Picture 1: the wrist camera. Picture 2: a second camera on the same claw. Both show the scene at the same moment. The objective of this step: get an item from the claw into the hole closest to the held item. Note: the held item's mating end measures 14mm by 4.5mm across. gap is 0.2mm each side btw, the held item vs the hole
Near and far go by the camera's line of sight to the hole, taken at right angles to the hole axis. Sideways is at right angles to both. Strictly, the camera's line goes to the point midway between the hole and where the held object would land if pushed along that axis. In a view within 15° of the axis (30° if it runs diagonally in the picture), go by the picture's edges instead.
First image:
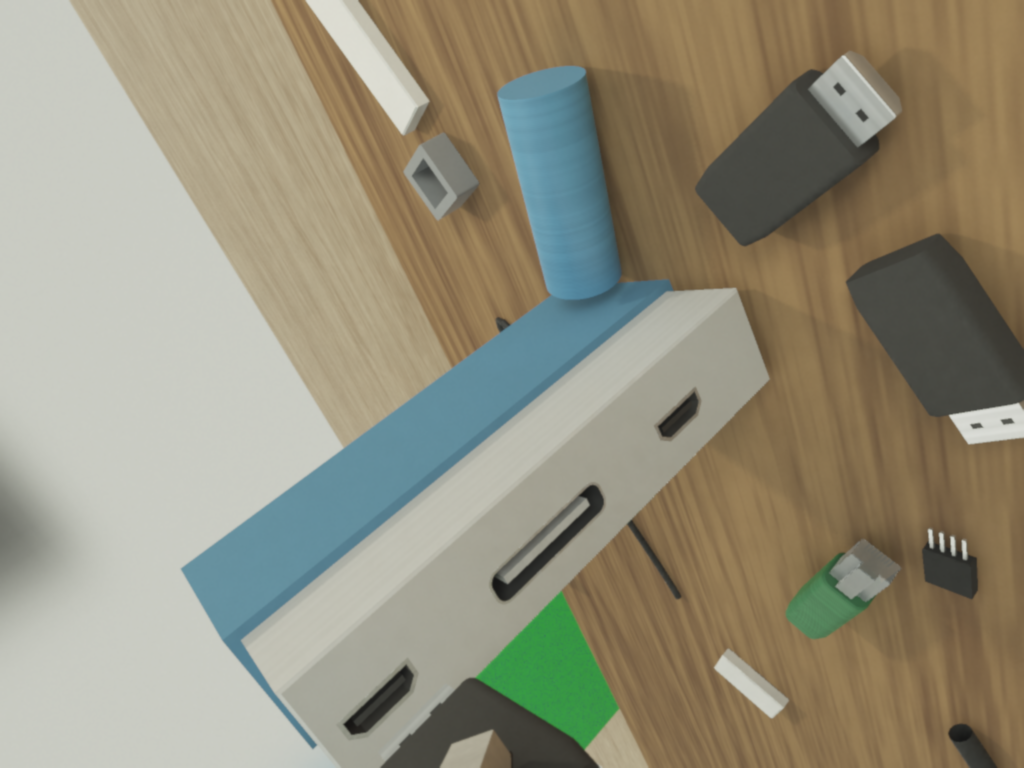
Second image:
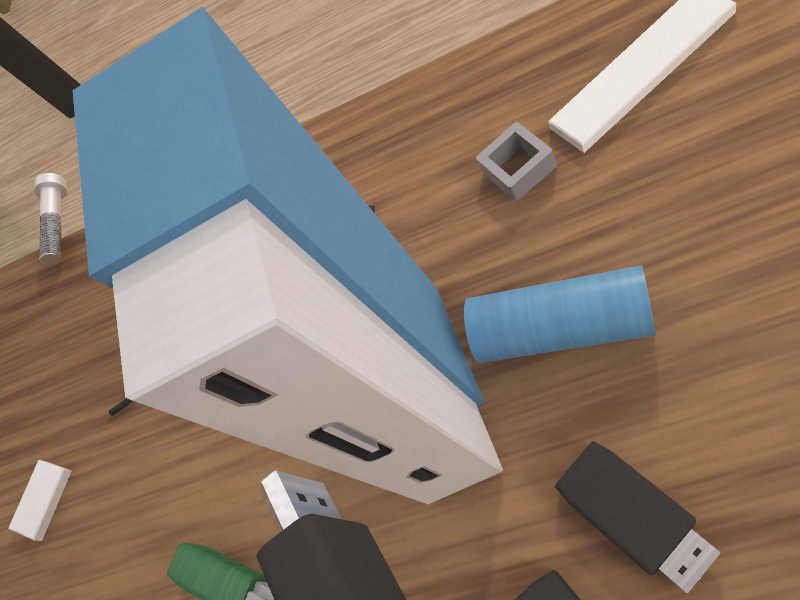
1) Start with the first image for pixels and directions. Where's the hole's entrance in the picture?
(382, 702)

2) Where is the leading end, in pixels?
(420, 726)

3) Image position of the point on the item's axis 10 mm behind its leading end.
(443, 747)

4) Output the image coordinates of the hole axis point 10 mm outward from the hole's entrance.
(405, 728)

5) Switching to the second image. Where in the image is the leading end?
(288, 484)

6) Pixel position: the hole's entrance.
(236, 390)

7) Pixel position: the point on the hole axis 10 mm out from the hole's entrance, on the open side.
(247, 446)

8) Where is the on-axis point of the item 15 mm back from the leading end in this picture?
(332, 575)

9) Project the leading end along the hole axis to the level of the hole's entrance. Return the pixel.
(264, 380)

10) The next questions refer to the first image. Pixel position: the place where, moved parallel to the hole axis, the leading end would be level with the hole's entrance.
(375, 679)

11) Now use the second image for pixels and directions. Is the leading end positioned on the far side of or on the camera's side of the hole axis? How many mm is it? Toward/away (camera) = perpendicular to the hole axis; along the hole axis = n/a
camera's side, 1.0 mm

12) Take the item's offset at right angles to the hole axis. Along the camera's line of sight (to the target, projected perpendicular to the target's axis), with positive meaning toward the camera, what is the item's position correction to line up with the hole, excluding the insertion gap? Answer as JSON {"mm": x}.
{"mm": -1.0}

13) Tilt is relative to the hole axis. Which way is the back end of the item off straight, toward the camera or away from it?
Toward the camera, by 6°.

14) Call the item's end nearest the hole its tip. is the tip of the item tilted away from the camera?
yes

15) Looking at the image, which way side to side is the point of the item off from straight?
Left

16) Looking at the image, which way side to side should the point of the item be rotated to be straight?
Right
